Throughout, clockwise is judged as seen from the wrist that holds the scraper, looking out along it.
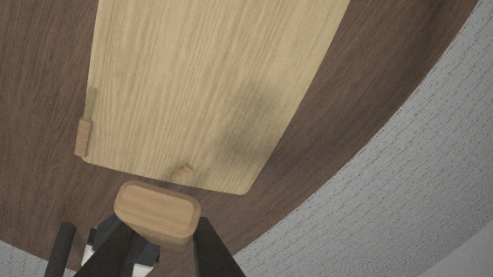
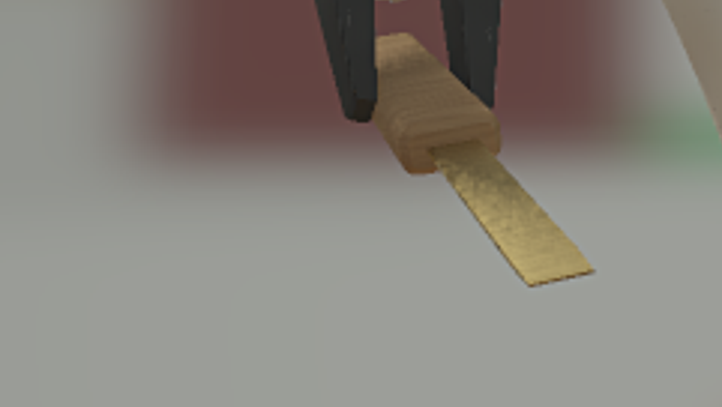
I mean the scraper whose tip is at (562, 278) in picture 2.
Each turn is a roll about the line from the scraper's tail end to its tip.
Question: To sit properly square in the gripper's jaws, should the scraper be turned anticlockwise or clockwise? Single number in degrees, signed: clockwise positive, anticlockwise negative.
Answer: -17
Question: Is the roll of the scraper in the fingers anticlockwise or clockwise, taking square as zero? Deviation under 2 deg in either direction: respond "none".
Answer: Clockwise
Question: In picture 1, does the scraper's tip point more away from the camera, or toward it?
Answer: Away
